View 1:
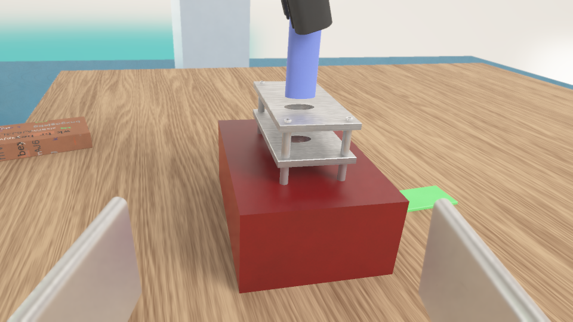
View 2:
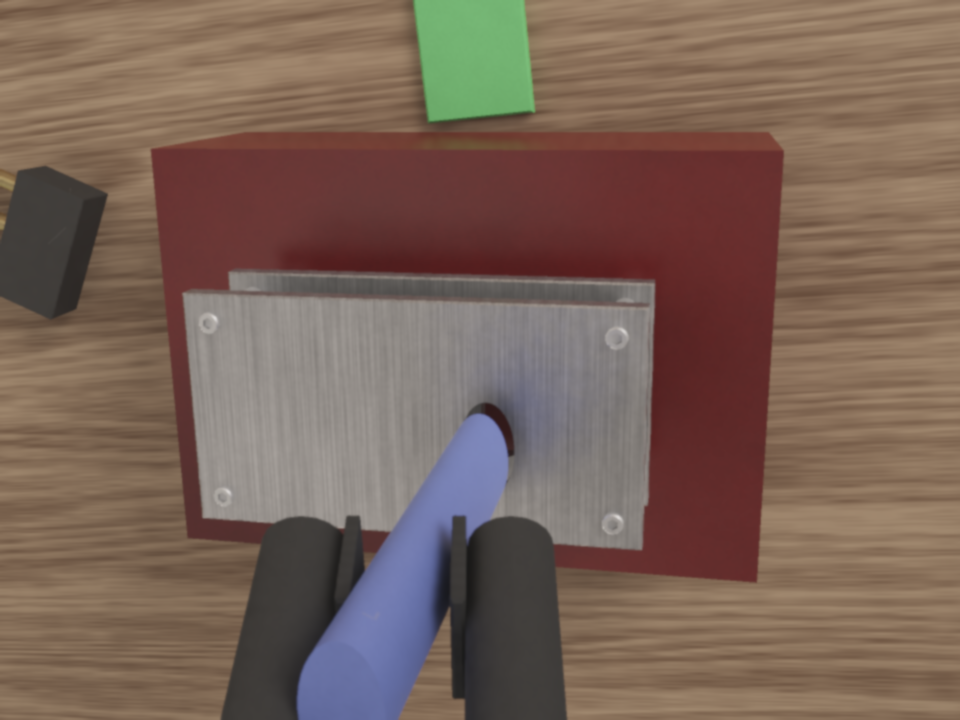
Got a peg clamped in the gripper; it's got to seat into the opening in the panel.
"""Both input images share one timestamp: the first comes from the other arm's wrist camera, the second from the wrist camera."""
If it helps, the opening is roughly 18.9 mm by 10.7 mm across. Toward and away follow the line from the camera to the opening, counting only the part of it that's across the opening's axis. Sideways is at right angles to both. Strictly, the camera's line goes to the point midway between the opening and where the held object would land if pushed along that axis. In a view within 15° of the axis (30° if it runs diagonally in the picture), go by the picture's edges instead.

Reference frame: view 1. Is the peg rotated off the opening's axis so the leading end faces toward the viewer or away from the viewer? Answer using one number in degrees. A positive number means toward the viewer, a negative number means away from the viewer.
0
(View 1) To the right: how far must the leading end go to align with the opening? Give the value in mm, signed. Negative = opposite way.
-0.1
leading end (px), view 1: (300, 96)
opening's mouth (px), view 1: (299, 106)
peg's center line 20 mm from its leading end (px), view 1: (302, 62)
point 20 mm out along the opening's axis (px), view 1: (301, 74)
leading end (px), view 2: (479, 462)
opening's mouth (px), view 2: (486, 449)
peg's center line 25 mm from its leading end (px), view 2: (449, 517)
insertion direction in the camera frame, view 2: [0.20, -0.27, 0.94]
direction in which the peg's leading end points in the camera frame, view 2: [0.20, -0.27, 0.94]
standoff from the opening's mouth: 6.6 mm
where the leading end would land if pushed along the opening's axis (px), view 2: (486, 449)
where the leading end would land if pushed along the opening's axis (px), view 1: (299, 106)
